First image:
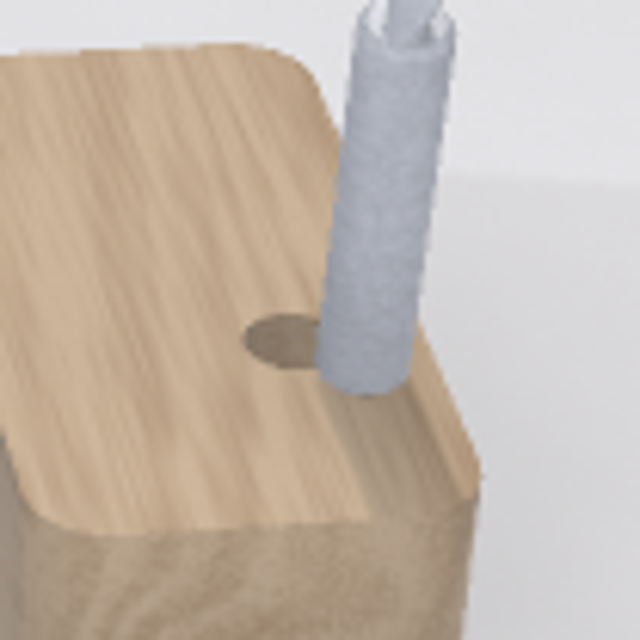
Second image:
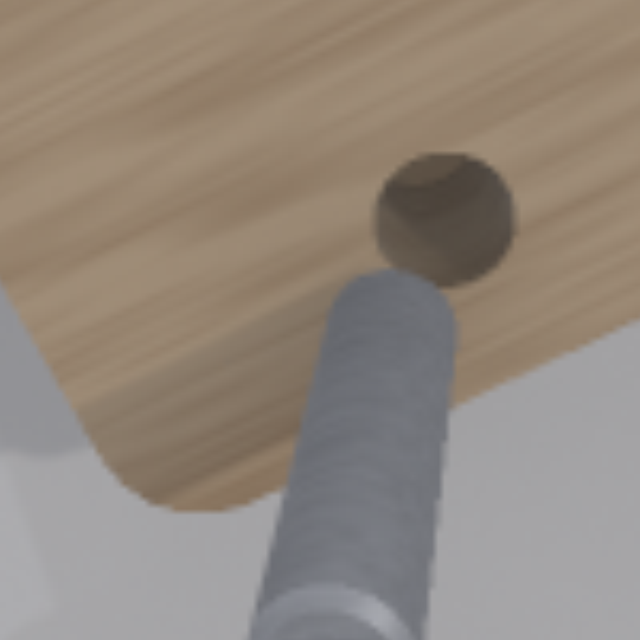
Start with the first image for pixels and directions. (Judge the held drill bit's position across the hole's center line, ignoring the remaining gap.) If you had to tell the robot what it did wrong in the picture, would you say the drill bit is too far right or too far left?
I'd say it's too far right.

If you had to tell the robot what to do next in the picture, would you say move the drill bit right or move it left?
I'd say move it left.

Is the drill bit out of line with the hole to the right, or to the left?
right

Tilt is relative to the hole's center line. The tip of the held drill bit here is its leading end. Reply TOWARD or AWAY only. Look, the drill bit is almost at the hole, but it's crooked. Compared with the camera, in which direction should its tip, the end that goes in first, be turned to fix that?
TOWARD

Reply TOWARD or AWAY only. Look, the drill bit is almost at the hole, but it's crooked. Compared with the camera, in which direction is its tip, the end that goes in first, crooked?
AWAY

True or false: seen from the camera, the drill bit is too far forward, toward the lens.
True

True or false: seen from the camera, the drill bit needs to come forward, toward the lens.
False
